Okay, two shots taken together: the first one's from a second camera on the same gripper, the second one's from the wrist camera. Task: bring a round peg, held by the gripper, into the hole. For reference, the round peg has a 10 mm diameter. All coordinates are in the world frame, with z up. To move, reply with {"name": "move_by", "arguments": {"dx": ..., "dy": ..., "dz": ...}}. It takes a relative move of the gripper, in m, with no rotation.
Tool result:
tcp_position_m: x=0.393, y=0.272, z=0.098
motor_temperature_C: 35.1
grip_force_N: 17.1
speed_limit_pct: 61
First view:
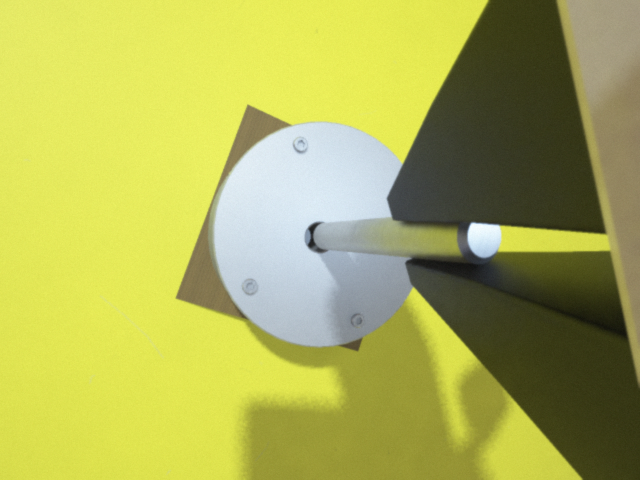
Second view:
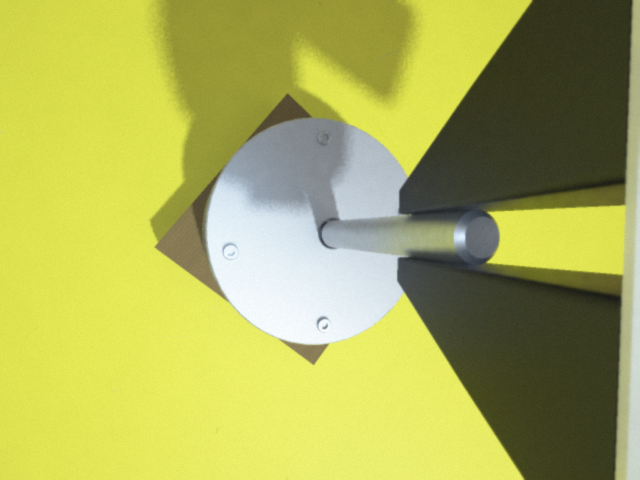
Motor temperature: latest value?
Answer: 35.1 C
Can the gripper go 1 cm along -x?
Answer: {"name": "move_by", "arguments": {"dx": -0.010, "dy": 0.000, "dz": 0.000}}
